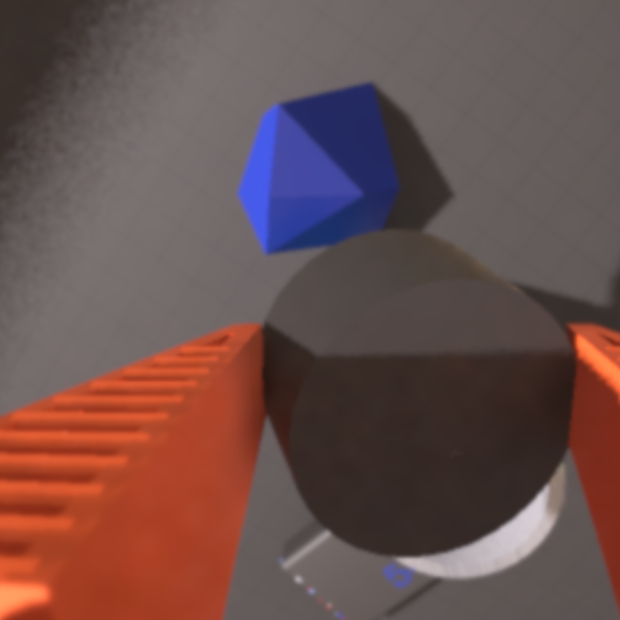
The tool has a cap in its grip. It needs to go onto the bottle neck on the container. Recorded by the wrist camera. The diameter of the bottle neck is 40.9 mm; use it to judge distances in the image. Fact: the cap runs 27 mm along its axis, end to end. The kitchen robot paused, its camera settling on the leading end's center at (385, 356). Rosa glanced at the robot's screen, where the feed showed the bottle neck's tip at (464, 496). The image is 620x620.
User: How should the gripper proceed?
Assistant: Tilt the cap's back end 17° left and 5° towards the camera, pivoting on its leading end. Shift the cap 11.8 mm right and 33.4 mm away from the camera. Then guide it straight on.
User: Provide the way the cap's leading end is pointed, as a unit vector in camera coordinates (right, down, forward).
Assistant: [-0.30, -0.41, 0.86]
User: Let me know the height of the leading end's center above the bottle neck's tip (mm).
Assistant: 7.0 mm
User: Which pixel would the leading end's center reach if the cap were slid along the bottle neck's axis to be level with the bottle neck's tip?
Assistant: (385, 342)
